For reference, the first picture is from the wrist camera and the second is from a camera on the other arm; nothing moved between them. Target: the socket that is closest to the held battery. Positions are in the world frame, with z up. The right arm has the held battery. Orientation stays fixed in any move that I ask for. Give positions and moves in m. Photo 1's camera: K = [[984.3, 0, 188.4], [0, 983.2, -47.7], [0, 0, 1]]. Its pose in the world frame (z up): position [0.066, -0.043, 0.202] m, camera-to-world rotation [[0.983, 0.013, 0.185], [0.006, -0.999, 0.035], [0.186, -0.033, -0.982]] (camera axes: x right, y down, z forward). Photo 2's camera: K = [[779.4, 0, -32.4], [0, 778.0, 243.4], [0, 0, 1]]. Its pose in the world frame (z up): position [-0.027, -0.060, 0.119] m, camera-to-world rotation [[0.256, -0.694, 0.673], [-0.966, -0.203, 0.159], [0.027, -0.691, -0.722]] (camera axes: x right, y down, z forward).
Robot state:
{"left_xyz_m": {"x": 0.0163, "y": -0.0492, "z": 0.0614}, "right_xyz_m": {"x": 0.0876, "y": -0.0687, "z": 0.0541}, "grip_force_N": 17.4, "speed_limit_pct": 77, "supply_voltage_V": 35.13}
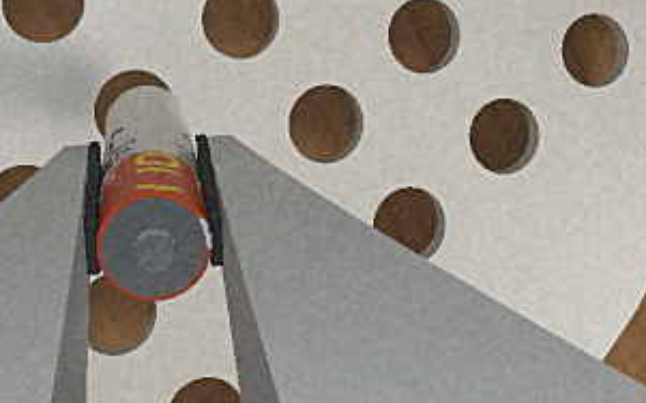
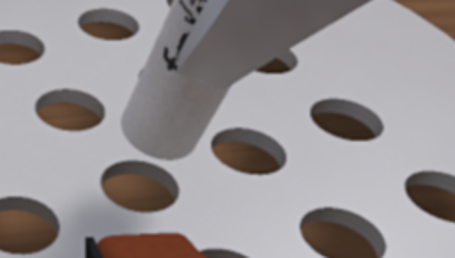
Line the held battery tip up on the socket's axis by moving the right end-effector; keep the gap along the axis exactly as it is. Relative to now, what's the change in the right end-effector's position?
{"x": -0.0004, "y": 0.0009, "z": 0.0000}
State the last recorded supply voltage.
35.13 V
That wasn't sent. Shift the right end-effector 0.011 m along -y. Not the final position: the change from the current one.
{"x": 0.0000, "y": -0.0110, "z": 0.0000}
